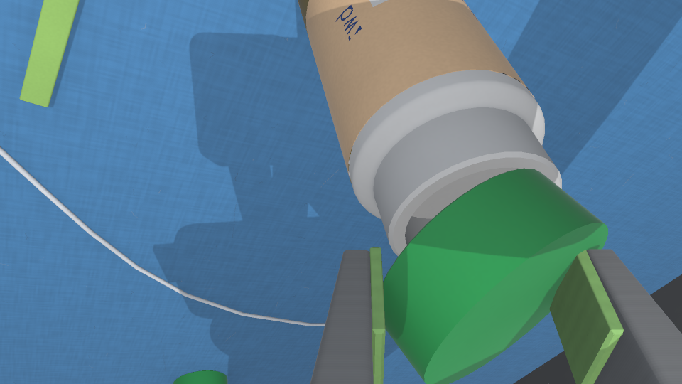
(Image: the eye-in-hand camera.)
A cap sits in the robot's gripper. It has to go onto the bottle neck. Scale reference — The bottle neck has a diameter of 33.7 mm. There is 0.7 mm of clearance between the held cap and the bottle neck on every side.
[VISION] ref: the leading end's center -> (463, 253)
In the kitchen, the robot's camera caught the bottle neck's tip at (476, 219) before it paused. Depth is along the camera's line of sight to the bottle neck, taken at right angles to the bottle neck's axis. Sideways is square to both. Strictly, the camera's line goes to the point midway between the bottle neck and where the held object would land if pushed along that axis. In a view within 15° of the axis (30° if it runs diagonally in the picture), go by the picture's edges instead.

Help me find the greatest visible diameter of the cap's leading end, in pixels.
218

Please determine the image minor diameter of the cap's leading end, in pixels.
80

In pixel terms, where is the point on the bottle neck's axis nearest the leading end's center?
(490, 248)

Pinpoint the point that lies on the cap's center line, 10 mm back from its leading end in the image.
(503, 295)

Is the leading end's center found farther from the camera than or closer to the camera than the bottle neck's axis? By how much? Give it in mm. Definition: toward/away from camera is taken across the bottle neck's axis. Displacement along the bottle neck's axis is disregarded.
2.2 mm closer

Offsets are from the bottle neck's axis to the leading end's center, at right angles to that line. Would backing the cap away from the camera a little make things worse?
No

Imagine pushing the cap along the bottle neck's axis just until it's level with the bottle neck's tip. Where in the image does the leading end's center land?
(450, 223)

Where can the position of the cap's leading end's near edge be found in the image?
(445, 206)

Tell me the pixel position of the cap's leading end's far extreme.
(475, 285)

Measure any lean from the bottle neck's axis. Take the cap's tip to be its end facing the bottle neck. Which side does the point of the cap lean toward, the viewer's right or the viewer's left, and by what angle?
The viewer's left, 19°

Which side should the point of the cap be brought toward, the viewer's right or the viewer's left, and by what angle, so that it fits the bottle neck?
The viewer's right, 19°

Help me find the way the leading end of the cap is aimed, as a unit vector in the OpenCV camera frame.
[-0.53, -0.63, 0.57]

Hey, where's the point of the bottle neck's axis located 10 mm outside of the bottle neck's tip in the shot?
(497, 264)

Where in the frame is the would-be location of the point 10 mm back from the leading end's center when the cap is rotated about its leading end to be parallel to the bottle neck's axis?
(484, 302)
